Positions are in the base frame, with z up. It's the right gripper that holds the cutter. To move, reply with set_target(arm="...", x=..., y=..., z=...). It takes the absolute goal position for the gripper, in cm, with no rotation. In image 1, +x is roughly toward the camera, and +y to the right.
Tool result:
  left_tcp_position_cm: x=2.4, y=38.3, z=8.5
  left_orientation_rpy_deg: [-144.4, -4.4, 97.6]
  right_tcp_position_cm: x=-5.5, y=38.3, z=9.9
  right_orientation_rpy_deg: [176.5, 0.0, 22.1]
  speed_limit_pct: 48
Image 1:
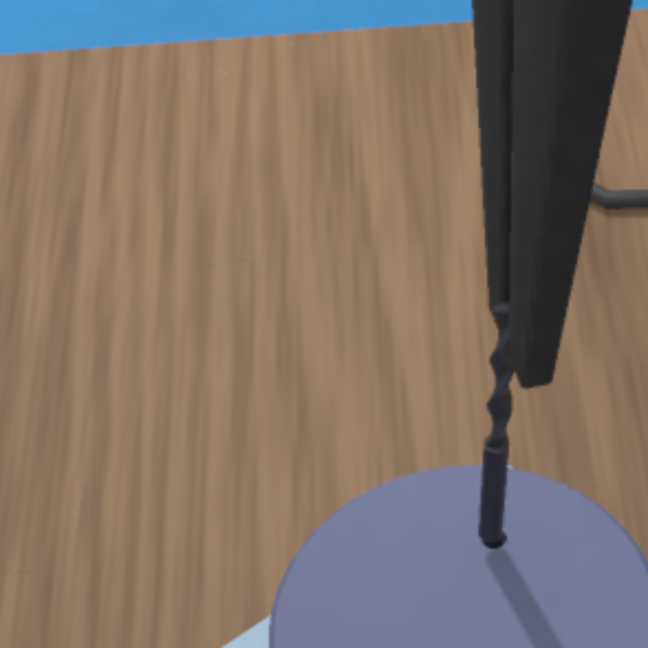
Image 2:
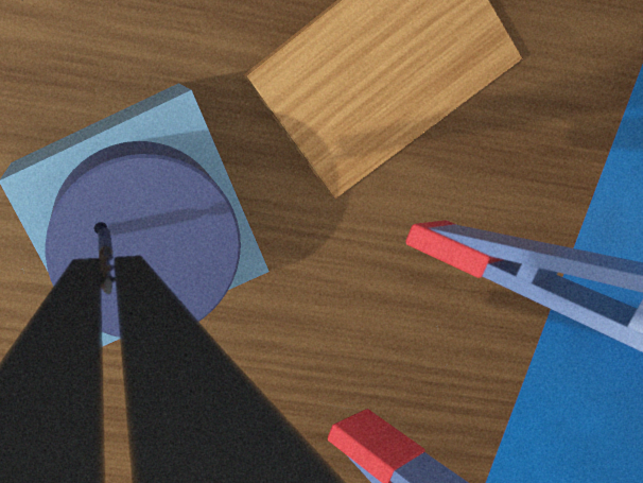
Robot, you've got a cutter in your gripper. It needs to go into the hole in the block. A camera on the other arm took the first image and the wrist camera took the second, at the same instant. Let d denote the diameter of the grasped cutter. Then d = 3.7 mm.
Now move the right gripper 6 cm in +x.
set_target(arm="right", x=0.5, y=38.3, z=9.9)
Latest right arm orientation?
[176.5, 0.0, 22.1]
